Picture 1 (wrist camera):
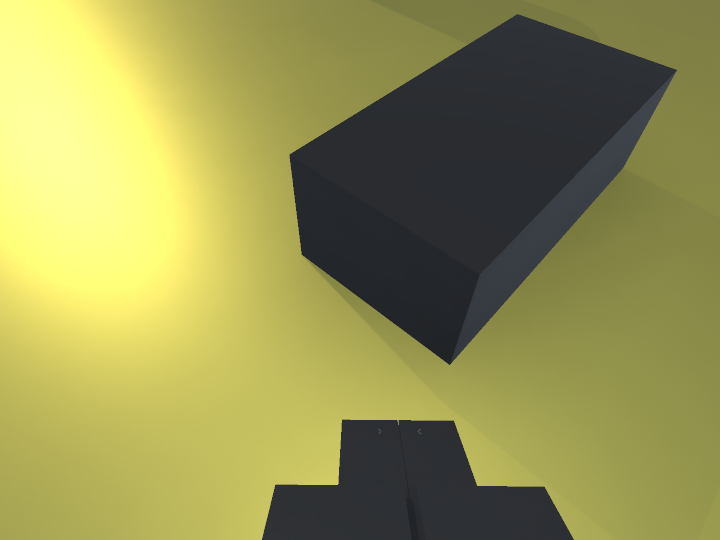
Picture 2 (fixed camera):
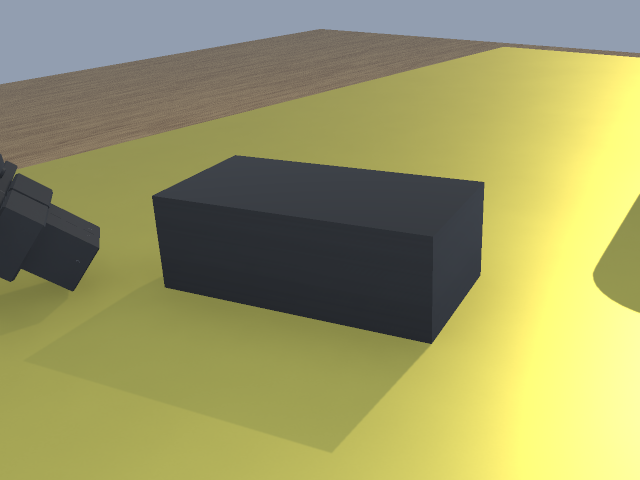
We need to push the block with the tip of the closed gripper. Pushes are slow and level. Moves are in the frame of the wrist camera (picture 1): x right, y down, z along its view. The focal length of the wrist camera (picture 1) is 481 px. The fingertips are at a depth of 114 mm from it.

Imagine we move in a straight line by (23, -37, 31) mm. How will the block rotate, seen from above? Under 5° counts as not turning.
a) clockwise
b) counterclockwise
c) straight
c
